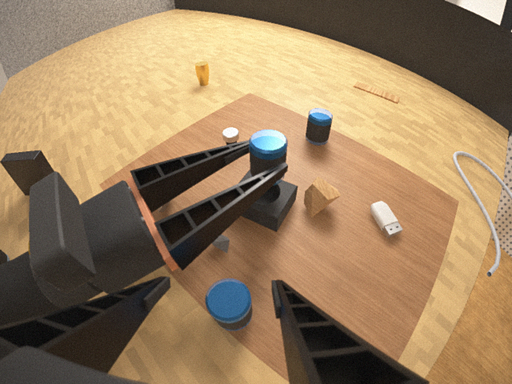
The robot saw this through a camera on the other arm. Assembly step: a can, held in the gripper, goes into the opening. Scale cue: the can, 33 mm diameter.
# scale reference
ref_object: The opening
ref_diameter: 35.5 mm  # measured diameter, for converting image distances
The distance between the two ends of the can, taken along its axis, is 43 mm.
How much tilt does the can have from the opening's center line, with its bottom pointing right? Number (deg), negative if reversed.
0
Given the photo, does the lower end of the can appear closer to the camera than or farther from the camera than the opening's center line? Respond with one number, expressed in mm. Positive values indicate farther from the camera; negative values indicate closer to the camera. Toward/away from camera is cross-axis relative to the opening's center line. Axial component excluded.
3.0
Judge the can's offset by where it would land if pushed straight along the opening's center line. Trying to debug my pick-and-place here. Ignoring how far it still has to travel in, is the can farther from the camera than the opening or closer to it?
Farther
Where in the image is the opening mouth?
(263, 190)
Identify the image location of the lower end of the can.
(267, 174)
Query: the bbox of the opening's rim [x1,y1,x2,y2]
[245, 178, 280, 204]
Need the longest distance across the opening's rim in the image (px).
35
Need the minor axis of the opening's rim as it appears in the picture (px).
26
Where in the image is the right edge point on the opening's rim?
(280, 191)
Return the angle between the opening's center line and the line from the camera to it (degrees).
41
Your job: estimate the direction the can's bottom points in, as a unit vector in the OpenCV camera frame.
[0.01, 0.65, 0.76]
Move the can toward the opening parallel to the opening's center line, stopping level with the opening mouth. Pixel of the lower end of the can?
(267, 188)
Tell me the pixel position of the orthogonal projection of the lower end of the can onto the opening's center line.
(263, 177)
